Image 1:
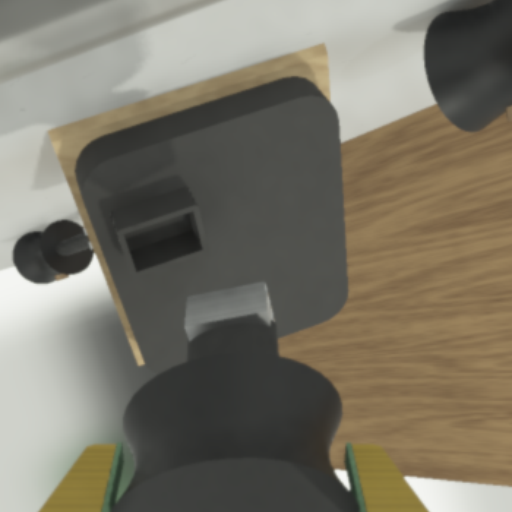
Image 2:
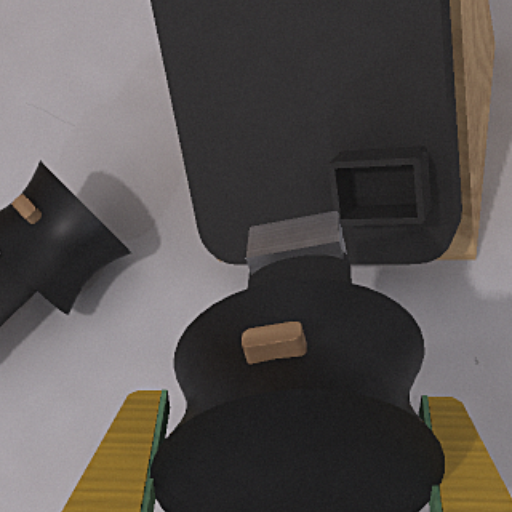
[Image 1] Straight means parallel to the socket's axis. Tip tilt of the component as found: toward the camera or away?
As found, the tip is tilted 13° away from the camera.

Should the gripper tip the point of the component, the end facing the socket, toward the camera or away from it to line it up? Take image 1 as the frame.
Toward the camera

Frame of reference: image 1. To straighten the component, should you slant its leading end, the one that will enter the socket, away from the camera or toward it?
toward

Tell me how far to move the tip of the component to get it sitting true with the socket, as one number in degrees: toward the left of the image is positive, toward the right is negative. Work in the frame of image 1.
15°

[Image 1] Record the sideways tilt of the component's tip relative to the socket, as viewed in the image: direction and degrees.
Right, 15°

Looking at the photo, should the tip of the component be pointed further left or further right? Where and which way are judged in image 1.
It should be pointed further left.

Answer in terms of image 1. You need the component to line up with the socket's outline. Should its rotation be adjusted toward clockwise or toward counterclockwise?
It should be adjusted toward clockwise.

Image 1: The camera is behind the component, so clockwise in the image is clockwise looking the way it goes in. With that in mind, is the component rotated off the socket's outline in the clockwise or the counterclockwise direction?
It's rotated off in the counterclockwise direction.

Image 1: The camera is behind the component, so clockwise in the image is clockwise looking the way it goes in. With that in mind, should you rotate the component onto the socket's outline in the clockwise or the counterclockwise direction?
Rotate it in the clockwise direction.

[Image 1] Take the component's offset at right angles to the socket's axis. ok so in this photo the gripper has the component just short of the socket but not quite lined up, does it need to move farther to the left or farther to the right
farther to the left

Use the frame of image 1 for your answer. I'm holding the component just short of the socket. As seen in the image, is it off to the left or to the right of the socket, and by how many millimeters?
To the right, 8.6 mm

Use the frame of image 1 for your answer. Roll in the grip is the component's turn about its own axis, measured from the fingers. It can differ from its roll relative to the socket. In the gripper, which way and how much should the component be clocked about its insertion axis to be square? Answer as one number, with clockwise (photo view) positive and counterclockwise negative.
13°

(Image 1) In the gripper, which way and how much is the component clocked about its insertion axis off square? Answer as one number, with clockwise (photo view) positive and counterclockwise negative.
-13°

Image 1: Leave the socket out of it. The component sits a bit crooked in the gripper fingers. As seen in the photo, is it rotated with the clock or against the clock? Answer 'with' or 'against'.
against
